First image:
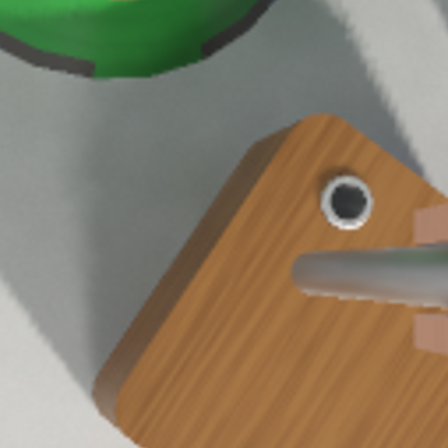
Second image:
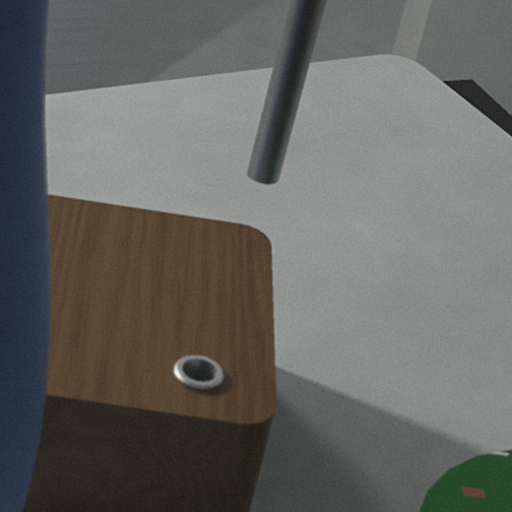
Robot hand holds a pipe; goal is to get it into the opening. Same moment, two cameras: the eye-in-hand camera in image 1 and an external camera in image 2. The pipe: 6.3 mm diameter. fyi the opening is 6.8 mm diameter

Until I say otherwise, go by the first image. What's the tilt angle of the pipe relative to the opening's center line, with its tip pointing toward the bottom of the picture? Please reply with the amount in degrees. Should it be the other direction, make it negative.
-1
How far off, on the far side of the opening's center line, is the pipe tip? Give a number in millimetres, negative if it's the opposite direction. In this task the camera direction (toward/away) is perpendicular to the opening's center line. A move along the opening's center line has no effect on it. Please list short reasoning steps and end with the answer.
The first image: tip at (311, 272), opening at (348, 201)
The second image: tip at (262, 175), opening at (199, 370)
Let g be the gap along the axis, d the offset away from the first image's camera, and s the offset downward in the first image
s ≈ 10.5 mm
In the first image it looks -7.5 mm out along the axis: 0.31 g + 0.95 d - 0.07 s = -7.5
In the second image it looks 38.5 mm out along the axis: 0.78 g - 0.47 d + 0.42 s = 38.5
Solving: g = 32.9 mm, d = -17.9 mm
Final answer: -17.9
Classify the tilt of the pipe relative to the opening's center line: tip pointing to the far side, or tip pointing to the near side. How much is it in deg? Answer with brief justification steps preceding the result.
If it were straight, the pipe would be seen about 16° from end-on
It's seen about 13° from end-on
Its back end leans 16 - 13 = 3° to the near side, so its tip points to the far side
Final answer: 3 deg to the far side
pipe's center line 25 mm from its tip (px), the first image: (355, 273)
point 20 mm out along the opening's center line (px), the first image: (386, 193)
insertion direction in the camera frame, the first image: [-0.36, 0.01, 0.93]
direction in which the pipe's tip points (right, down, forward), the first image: [-0.31, -0.01, 0.95]
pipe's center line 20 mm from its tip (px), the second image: (286, 82)
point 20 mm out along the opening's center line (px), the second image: (217, 286)
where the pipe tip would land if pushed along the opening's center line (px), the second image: (232, 312)
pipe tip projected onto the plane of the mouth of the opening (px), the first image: (258, 274)
